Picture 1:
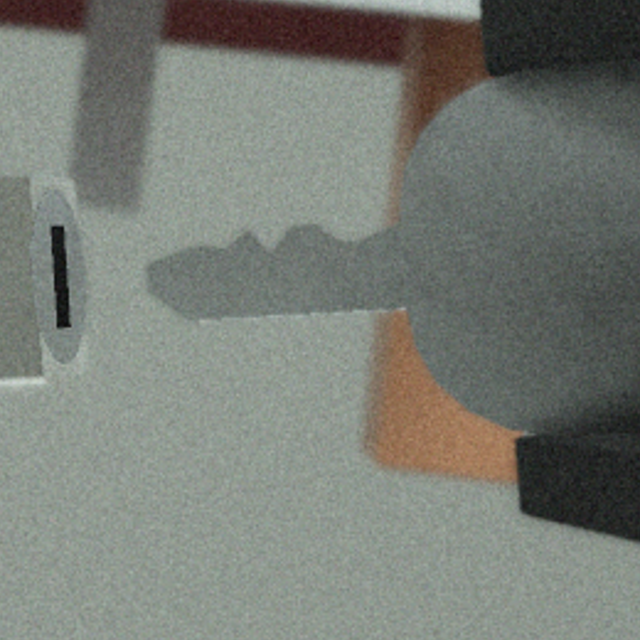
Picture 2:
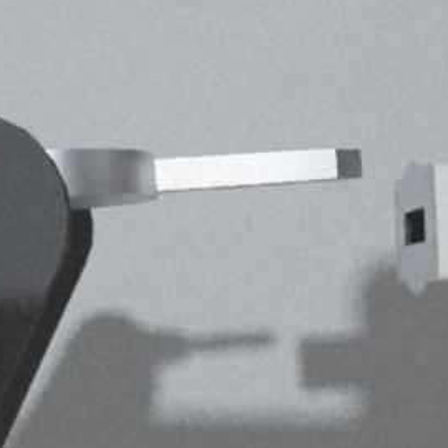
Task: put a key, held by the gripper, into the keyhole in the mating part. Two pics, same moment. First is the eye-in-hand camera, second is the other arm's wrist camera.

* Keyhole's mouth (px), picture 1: (60, 276)
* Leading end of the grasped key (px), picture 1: (152, 278)
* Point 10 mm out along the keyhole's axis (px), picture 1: (191, 267)
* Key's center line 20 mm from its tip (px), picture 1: (415, 260)
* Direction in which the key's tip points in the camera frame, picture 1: [-0.94, 0.08, 0.33]
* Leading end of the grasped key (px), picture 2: (359, 164)
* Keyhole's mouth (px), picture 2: (414, 227)
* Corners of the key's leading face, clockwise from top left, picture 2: (355, 151), (360, 149), (362, 177), (358, 178)
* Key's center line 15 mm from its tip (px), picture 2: (203, 174)
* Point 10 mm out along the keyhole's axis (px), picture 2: (313, 229)
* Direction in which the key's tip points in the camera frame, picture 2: [0.97, -0.08, 0.21]
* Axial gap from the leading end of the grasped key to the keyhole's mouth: 5 mm
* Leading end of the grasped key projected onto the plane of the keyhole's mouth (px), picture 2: (413, 163)
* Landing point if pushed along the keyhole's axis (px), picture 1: (85, 283)
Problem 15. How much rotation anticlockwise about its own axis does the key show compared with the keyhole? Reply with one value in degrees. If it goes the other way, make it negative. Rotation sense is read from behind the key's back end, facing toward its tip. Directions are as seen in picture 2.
-3
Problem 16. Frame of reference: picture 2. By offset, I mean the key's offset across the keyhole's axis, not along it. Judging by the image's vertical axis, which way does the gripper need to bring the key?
Down
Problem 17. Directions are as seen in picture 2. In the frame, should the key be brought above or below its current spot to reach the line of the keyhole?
Below
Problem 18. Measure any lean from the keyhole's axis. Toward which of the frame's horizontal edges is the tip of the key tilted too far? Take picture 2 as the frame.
Toward the top edge
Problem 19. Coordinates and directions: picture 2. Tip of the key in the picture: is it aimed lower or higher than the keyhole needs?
higher
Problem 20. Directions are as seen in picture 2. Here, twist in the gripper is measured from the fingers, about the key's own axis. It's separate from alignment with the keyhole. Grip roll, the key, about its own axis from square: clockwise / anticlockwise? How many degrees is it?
0°
